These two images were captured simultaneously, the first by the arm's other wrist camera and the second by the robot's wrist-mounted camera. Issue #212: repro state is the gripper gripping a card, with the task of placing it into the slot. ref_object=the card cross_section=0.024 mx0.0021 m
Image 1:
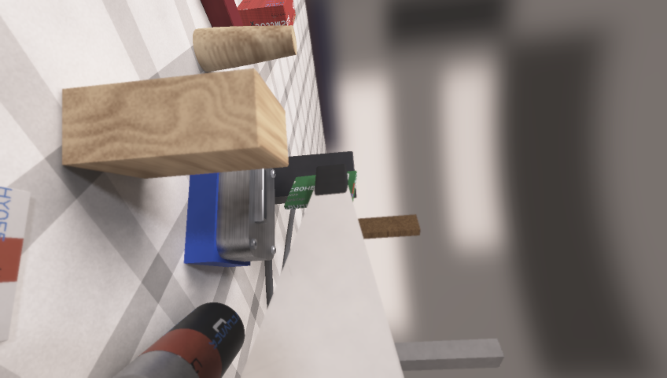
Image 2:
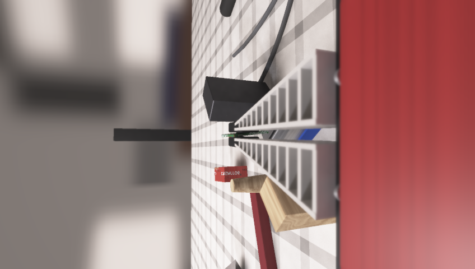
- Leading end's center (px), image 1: x=290, y=192
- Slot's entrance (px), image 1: x=265, y=193
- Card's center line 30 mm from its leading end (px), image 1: x=350, y=186
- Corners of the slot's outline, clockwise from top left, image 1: x=264, y=169, x=266, y=171, x=266, y=219, x=264, y=218
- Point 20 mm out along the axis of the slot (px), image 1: x=305, y=190
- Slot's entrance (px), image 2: x=273, y=132
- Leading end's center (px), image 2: x=260, y=132
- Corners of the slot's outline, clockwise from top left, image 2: x=278, y=122, x=279, y=124, x=268, y=142, x=267, y=140
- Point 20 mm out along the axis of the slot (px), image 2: x=252, y=132
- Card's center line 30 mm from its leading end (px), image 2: x=229, y=135
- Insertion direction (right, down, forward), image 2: [0.94, 0.01, 0.35]
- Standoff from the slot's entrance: 13 mm
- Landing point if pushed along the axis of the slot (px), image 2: x=273, y=132
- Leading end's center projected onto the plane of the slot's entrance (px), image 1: x=265, y=194
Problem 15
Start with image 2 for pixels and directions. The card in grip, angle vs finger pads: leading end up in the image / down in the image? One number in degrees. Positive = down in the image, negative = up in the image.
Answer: -5
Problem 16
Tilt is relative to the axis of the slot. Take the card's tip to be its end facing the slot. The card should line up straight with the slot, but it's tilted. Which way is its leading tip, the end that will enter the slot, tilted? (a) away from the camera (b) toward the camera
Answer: a
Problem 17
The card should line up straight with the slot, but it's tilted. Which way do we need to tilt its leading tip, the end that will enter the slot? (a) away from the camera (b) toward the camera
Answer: b
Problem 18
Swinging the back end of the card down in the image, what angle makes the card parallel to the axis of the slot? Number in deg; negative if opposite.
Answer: -6
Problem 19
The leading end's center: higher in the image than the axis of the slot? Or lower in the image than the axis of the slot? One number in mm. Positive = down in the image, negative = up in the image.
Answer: 0
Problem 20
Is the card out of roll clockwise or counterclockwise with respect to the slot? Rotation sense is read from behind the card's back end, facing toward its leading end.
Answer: Clockwise
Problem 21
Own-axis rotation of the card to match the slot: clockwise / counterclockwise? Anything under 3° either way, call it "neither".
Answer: Counterclockwise
